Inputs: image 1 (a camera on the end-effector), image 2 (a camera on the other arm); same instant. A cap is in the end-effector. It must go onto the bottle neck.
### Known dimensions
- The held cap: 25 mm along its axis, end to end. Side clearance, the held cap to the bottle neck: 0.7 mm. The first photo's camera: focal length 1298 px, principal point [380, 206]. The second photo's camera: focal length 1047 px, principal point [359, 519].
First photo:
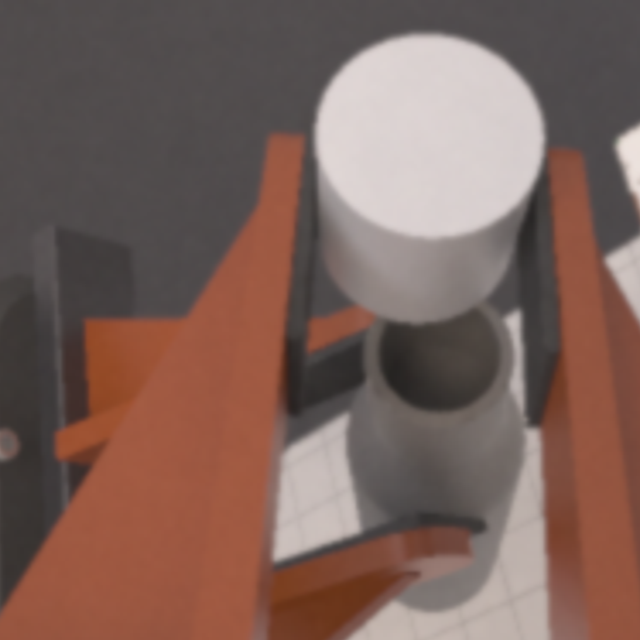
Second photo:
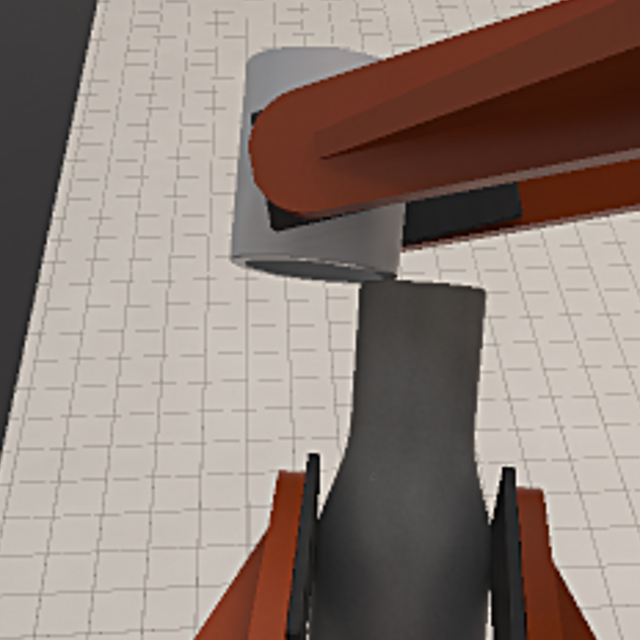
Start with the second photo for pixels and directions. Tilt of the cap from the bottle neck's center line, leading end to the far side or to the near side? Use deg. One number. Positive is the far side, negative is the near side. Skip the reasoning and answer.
-3
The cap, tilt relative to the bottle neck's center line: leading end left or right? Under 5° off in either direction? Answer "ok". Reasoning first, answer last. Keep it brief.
Leading end at [313, 271]
10 mm back along its center line: [321, 193]
If it were straight, that would be at [318, 192]
The difference has a component of 2.5 px right
At about 7.73 px/mm, that's 2.5 / 7.73 = 0.3 mm
Its rear end leans asin(0.3 / 10) = 2° that way, so its leading end points left
Answer: ok
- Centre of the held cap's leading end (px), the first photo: [415, 232]
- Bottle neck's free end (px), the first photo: [439, 353]
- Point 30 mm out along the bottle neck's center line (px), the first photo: [444, 242]
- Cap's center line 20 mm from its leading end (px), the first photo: [427, 154]
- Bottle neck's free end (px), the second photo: [423, 286]
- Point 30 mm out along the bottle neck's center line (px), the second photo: [441, 44]
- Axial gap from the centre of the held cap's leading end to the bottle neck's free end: 0.9 mm
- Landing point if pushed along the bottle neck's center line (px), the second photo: [313, 278]
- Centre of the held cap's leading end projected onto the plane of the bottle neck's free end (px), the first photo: [415, 235]
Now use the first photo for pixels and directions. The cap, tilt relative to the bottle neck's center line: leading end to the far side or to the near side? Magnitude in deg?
Far side, 1°
